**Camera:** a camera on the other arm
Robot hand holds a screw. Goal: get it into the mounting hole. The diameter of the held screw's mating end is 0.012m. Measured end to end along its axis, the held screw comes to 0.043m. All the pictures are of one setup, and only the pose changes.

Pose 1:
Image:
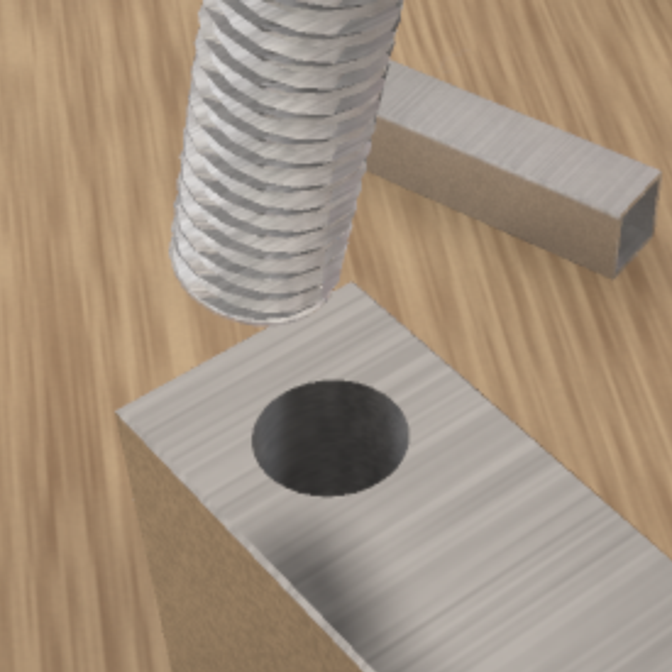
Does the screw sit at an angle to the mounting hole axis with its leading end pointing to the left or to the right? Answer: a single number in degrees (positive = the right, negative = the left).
-12
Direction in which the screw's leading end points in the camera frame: [-0.20, 0.53, 0.82]

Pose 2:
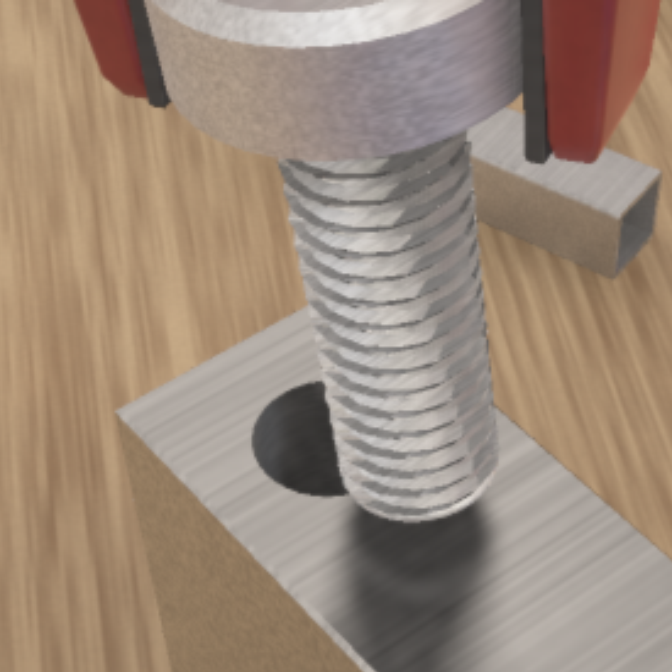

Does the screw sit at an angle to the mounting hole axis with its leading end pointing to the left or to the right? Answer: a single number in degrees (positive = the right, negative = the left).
5

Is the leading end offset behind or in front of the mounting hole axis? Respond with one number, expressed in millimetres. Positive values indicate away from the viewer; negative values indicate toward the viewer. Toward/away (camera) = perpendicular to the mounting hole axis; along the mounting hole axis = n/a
-6.5
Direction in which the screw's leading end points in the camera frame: [0.11, 0.63, 0.77]

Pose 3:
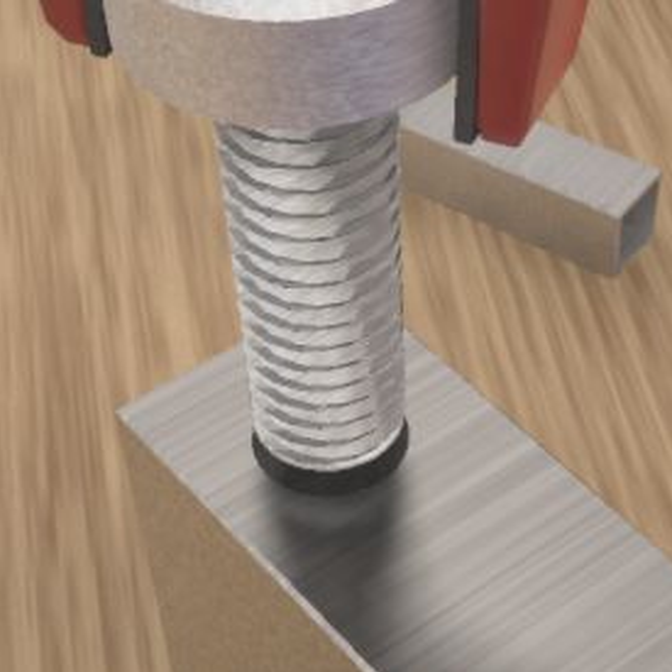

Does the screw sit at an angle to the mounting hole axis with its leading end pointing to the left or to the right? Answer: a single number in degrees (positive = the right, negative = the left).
0

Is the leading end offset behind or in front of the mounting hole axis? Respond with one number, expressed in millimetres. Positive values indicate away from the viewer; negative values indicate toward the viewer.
-0.1
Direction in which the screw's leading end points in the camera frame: [0.02, 0.60, 0.80]

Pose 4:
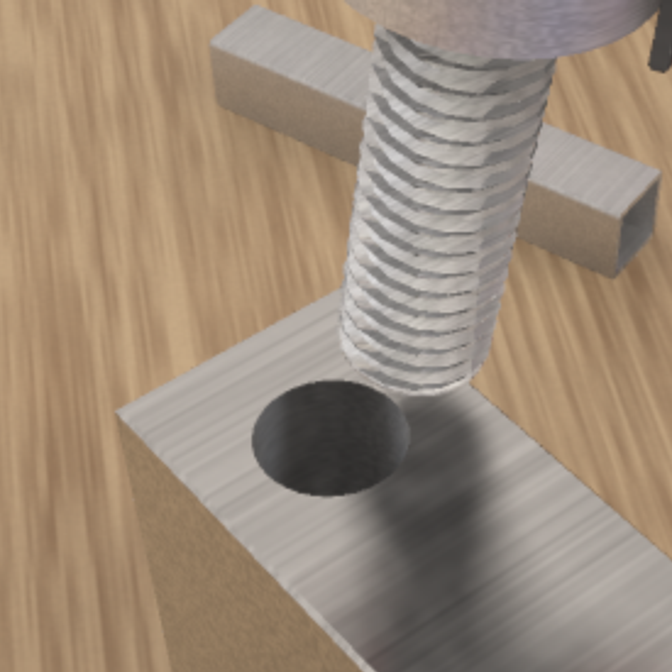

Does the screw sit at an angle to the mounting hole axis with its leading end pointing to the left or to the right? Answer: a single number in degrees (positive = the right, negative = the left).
-8

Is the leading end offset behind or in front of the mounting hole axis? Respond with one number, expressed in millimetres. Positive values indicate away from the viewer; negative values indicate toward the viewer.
4.4
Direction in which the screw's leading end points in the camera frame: [-0.12, 0.55, 0.82]

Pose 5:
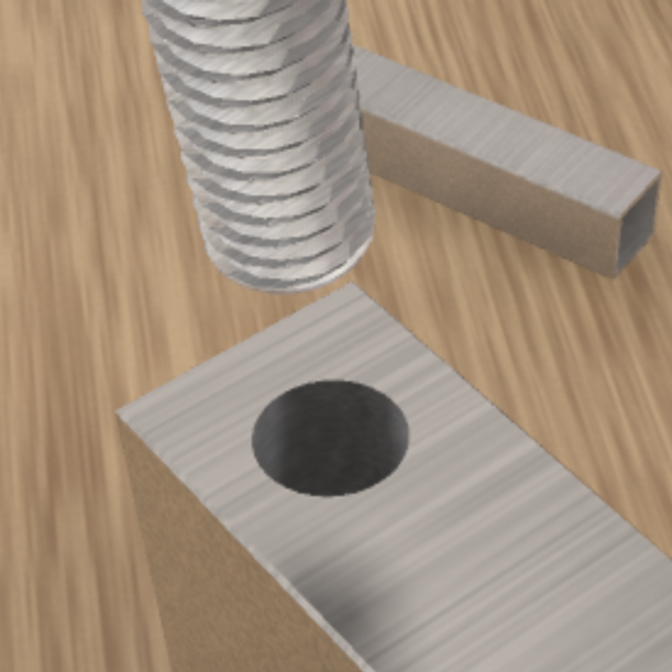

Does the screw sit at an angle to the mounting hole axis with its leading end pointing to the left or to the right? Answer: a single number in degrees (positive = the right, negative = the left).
4

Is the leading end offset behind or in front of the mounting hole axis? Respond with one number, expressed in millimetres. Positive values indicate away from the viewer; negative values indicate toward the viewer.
-0.4
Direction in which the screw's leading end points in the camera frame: [0.08, 0.51, 0.86]

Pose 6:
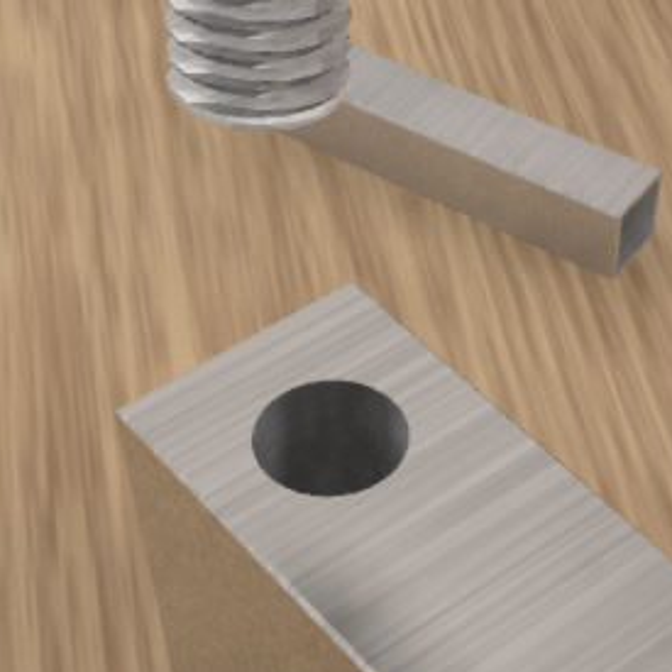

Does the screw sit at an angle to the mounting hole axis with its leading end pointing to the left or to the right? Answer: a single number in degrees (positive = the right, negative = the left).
-4

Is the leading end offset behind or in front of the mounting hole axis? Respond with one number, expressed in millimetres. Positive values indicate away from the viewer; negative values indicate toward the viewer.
3.7
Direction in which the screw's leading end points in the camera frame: [-0.04, 0.71, 0.70]

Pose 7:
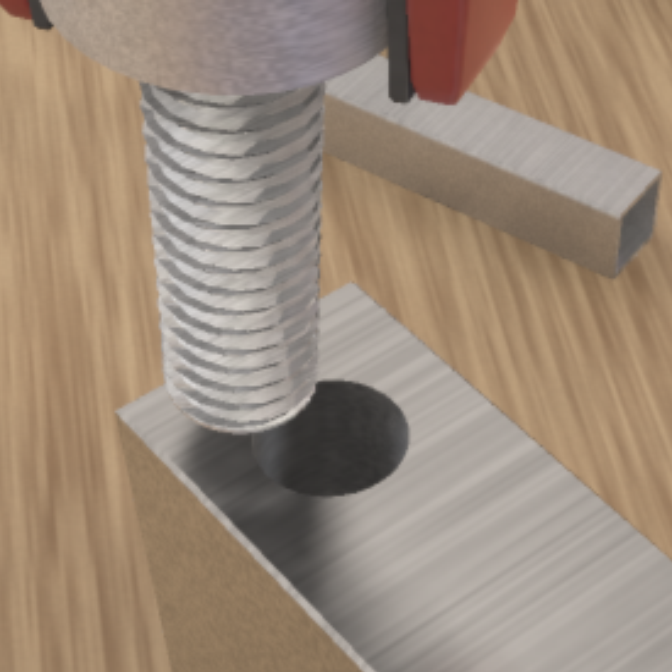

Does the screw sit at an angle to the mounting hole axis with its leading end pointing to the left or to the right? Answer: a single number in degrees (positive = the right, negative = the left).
-4

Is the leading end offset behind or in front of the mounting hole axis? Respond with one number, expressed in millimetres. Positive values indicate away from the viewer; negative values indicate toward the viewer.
3.3
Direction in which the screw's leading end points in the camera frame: [-0.06, 0.57, 0.82]

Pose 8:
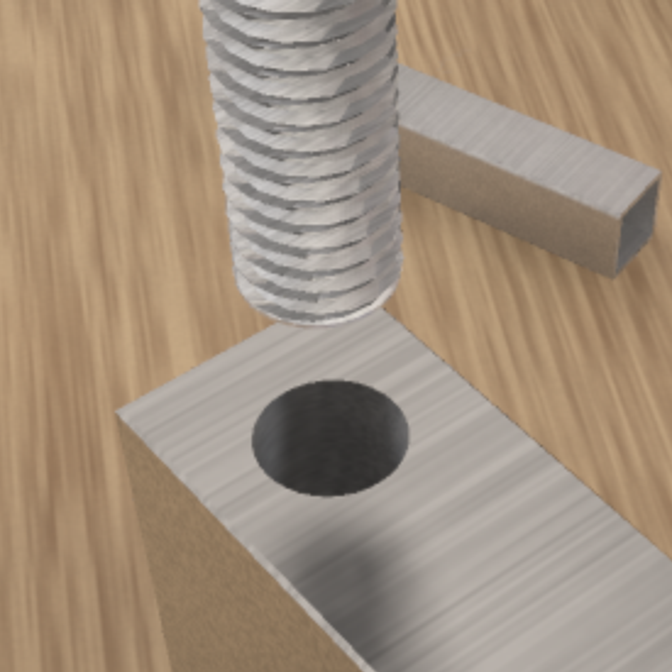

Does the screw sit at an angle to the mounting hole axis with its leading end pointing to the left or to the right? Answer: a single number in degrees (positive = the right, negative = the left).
0

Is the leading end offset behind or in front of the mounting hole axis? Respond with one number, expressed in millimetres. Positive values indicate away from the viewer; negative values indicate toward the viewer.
0.0
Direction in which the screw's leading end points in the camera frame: [0.02, 0.60, 0.80]
